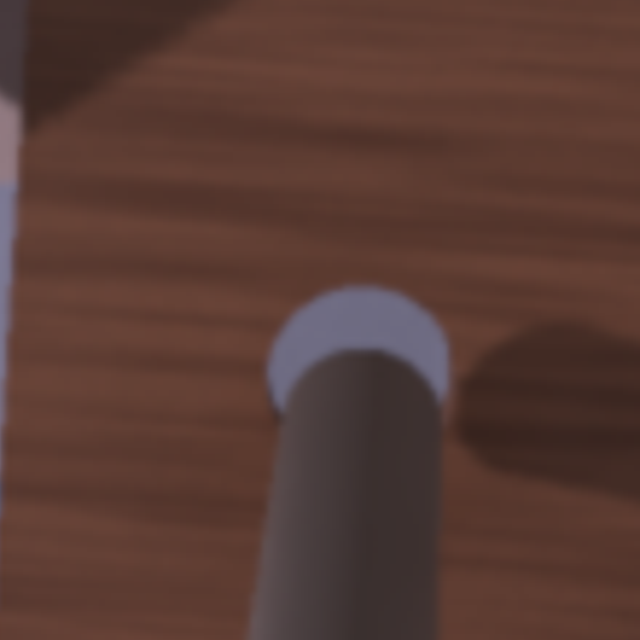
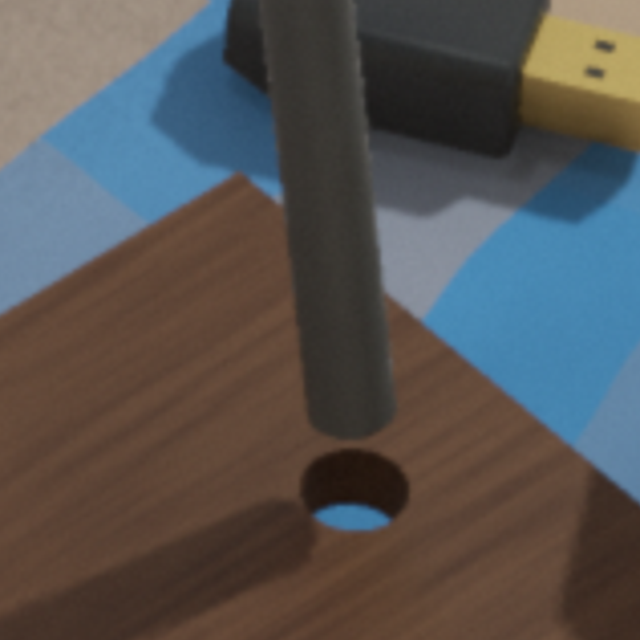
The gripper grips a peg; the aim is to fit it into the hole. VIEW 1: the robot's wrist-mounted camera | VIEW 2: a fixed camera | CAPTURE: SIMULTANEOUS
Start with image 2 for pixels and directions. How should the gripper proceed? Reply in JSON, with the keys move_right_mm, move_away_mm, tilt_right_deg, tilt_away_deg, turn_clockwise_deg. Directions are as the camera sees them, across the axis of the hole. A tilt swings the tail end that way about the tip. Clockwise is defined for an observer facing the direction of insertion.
{"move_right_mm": 0.6, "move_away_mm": -0.6, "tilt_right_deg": 9, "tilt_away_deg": -12, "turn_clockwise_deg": 0}
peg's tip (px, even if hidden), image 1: (363, 416)
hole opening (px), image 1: (361, 381)
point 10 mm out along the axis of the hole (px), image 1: (366, 405)
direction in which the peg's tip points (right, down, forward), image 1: [0.05, -0.36, 0.93]
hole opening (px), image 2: (354, 489)
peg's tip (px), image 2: (353, 421)
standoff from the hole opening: 7 mm
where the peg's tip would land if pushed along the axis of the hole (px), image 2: (348, 483)
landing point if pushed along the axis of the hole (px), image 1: (359, 399)
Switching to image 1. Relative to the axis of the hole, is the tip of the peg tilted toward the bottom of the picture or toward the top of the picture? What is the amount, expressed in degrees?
up, 15°
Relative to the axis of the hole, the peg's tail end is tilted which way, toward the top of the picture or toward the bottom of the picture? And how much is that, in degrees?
down, 15°
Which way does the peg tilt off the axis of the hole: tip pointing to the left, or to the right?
right
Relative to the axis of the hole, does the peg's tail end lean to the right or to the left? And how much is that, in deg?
left, 3°
